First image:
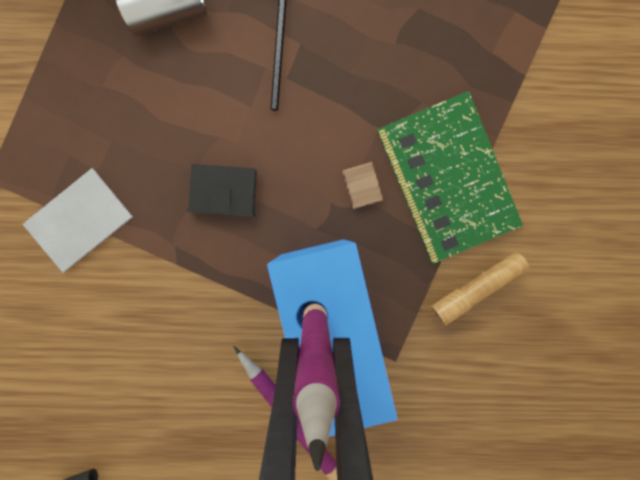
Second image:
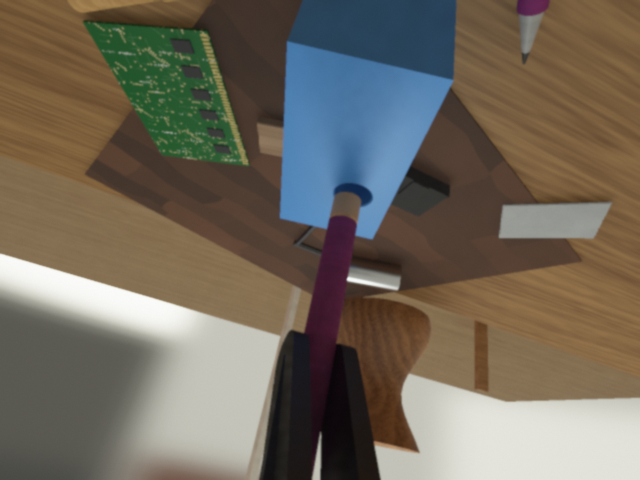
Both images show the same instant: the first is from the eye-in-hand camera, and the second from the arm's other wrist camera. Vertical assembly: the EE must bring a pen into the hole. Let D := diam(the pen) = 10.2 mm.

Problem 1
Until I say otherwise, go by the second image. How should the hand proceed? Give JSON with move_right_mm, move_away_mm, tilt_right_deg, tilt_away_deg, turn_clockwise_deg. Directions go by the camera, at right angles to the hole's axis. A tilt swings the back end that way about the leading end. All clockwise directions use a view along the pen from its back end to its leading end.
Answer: {"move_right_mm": 1.6, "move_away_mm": -0.6, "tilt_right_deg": 0, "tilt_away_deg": 0, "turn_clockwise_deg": 0}
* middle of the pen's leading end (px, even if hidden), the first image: [315, 315]
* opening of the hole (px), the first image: [312, 316]
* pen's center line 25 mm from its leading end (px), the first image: [315, 329]
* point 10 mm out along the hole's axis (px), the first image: [312, 322]
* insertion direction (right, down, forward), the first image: [-0.01, -0.02, 1.00]
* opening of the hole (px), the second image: [352, 195]
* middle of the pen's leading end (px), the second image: [347, 198]
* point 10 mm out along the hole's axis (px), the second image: [348, 218]
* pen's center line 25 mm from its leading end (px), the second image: [335, 258]
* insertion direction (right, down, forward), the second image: [0.19, -0.86, 0.47]
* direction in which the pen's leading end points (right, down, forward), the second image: [0.19, -0.86, 0.47]
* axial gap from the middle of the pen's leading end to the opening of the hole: 1.1 mm
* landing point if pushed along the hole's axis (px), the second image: [348, 195]
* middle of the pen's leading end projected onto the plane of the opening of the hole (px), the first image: [315, 314]
